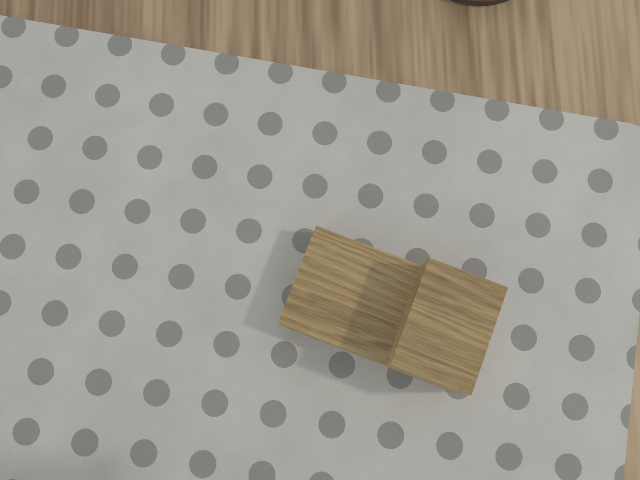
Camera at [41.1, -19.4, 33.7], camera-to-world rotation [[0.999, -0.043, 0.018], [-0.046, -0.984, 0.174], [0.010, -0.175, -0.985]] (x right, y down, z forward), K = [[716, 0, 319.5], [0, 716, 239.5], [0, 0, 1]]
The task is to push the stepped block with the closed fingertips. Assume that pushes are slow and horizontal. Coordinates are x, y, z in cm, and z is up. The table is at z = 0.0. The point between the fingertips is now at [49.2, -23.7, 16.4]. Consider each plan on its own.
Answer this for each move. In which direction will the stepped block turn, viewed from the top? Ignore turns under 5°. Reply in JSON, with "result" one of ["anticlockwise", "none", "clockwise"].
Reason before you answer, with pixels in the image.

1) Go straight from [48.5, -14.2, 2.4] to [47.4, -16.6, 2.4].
Center of mass: [404, 315]
Path: [472, 241] to [453, 295]
Looking along the push, its line passes 1.6 cm left of the center of mass.
Pushing on the left turns it clockwise.
Answer: {"result": "clockwise"}

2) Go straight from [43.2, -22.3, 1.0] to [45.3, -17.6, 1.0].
Center of mass: [404, 315]
Path: [362, 431] to [402, 322]
Looking along the push, its line passes 0.1 cm right of the center of mass.
That leaves almost no lever to turn it.
Answer: {"result": "none"}

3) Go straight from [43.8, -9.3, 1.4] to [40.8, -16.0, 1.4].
Center of mass: [404, 315]
Path: [359, 145] to [302, 290]
Looking along the push, its line passes 4.7 cm right of the center of mass.
Pushing on the right turns it counterclockwise.
Answer: {"result": "anticlockwise"}

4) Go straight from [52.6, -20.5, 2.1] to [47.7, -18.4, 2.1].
Center of mass: [404, 315]
Path: [576, 380] to [462, 336]
The line of the push goes through the center of mass.
That leaves almost no lever to turn it.
Answer: {"result": "none"}

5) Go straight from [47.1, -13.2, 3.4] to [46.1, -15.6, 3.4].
Center of mass: [404, 315]
Path: [444, 216] to [424, 270]
The line of the push goes through the center of mass.
That leaves almost no lever to turn it.
Answer: {"result": "none"}
